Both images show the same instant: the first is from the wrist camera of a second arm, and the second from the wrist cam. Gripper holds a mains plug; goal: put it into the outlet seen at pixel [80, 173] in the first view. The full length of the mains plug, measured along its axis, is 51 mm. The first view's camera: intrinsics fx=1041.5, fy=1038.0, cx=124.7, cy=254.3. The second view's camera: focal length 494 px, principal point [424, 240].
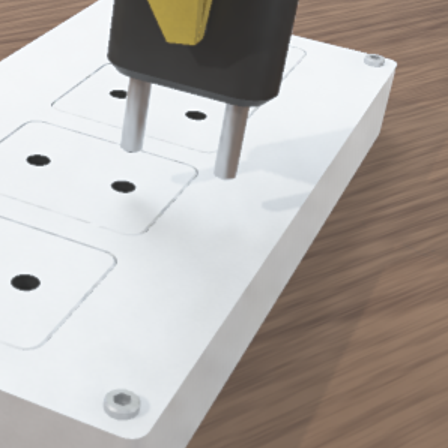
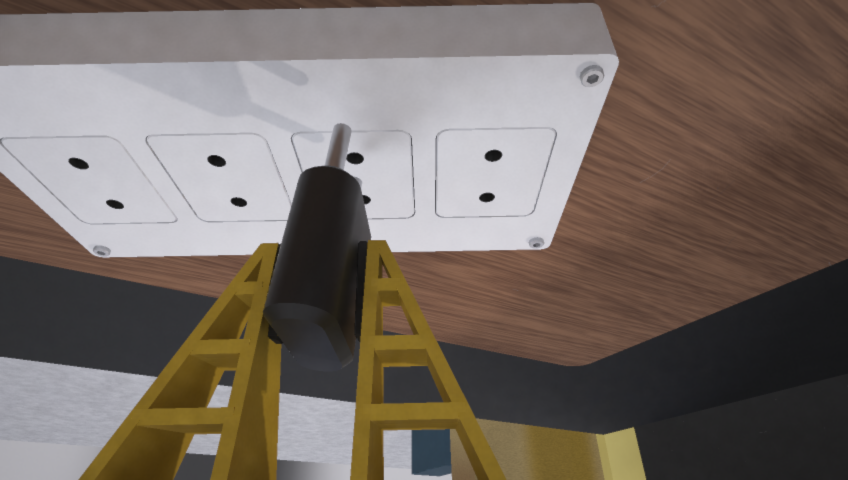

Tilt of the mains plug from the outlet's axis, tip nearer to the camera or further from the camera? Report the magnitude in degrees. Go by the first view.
4.4 degrees nearer
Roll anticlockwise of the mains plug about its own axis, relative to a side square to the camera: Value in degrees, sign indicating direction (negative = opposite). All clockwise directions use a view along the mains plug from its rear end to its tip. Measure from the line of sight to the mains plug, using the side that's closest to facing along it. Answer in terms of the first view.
-17.3
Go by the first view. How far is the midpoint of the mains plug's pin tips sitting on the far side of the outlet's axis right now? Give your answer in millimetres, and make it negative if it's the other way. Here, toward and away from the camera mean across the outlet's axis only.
-8
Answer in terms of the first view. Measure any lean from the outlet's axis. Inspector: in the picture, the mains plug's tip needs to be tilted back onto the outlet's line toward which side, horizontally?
Right
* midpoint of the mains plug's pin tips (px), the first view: [176, 162]
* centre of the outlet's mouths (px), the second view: [359, 180]
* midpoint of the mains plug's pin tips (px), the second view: [349, 156]
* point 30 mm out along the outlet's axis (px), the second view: [352, 268]
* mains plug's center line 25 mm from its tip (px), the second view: [332, 238]
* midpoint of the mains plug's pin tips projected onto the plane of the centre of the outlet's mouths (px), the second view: [351, 131]
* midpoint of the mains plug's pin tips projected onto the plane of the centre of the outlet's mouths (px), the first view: [171, 202]
